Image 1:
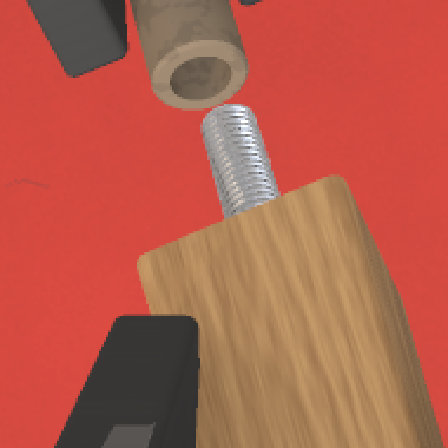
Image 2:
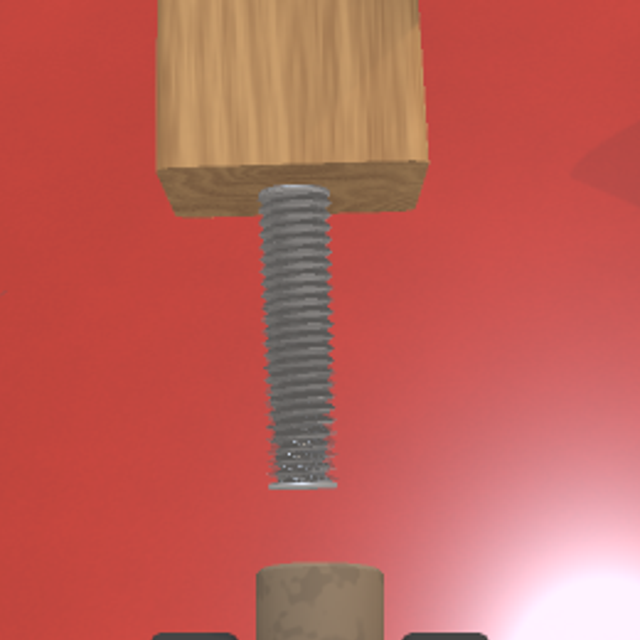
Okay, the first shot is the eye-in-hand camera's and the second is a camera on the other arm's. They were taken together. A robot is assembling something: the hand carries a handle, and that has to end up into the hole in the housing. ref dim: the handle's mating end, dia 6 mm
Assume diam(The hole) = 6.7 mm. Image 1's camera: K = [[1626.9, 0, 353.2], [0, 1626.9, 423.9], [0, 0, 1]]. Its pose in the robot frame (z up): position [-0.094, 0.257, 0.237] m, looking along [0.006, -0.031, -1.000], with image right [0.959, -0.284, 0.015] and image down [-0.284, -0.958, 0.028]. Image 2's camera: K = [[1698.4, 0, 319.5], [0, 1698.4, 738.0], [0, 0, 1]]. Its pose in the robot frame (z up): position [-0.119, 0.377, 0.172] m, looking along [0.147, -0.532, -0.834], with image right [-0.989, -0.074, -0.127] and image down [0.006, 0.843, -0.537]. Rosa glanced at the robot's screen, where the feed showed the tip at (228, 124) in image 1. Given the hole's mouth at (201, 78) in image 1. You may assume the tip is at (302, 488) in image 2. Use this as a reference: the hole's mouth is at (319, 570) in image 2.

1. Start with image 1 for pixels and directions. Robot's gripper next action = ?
Swing the handle's rear end 9 degrees away from the camera, pivoting on its tip. Move the handle 1 mm left. Then slide it straight in.

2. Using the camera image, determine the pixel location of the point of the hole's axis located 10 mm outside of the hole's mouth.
(221, 150)

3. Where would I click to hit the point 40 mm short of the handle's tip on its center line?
(312, 413)

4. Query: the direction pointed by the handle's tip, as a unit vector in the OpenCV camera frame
[-0.23, -0.75, 0.61]

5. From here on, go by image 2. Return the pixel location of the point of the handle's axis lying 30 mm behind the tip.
(291, 111)

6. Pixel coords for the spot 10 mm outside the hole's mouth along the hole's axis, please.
(319, 449)

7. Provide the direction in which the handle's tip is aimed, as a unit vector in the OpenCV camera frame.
[0.03, 0.99, 0.12]

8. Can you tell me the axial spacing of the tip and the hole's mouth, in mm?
7 mm

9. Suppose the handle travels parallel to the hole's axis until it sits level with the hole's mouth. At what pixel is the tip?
(302, 571)

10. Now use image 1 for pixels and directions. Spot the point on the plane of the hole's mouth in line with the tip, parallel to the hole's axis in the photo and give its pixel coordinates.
(214, 76)
